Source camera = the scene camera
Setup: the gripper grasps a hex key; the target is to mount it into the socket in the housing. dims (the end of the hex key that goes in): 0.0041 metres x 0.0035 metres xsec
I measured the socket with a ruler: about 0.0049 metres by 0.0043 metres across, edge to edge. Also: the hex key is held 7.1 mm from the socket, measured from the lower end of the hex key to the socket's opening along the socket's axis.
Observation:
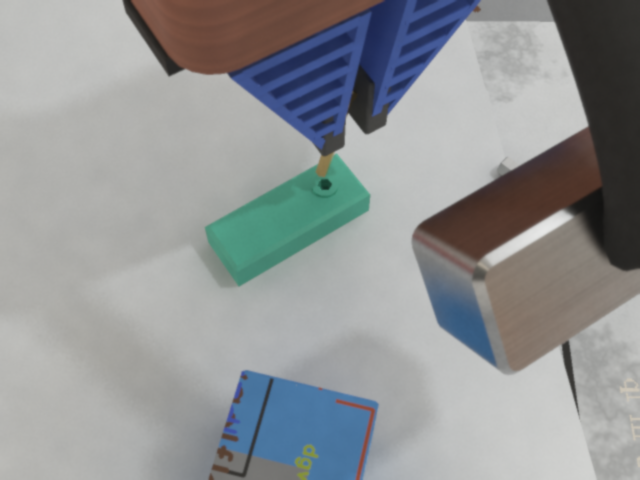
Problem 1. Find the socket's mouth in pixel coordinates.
(324, 184)
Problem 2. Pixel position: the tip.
(321, 173)
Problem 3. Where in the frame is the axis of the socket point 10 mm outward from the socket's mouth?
(324, 167)
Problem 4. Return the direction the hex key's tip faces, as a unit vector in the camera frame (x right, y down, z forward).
[-0.22, 0.60, 0.76]
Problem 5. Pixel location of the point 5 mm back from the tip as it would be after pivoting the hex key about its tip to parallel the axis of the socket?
(321, 164)
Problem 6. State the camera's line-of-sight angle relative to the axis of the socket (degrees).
32
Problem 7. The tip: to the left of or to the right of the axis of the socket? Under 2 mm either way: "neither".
neither
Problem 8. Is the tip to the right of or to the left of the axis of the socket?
Left
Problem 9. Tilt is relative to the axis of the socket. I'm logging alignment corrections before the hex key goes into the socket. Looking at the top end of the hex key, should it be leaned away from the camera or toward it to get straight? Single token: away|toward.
toward
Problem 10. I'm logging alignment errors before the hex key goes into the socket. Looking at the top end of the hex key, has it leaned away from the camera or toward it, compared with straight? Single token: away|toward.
away
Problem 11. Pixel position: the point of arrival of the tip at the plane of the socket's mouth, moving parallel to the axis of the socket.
(321, 184)
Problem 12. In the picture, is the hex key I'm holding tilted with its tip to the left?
Yes
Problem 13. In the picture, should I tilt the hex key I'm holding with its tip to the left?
No
